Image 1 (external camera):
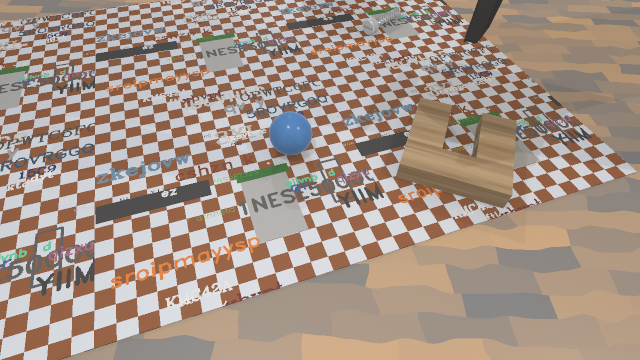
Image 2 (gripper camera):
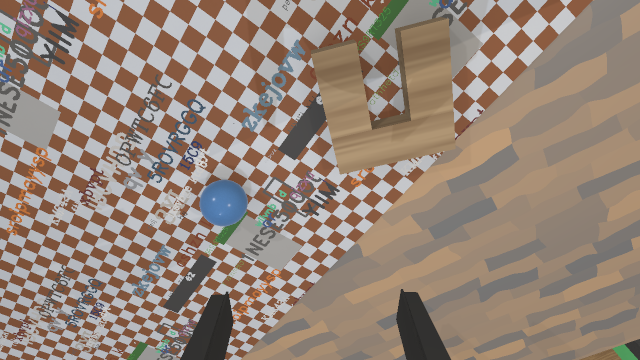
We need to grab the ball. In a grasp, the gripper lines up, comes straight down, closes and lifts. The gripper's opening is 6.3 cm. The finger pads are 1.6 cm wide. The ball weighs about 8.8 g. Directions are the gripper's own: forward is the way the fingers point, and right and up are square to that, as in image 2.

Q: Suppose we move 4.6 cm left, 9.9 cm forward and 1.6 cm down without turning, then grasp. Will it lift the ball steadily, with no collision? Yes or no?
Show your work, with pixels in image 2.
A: Open fingertips: [195, 202] and [292, 202]
Their height above the table: 1.6 cm
Way in: clear.
The fingers overlap it by 1.4 cm from their tips.
Width at the pads: 2.9 cm
Once gripped, the pads press on it about 10° from head-on.
Weight: about 8.8 g
Center of mass: [224, 202], 0.1 cm horizontally from the middle of where it's gripped
The pads can hold that.
Answer: Yes
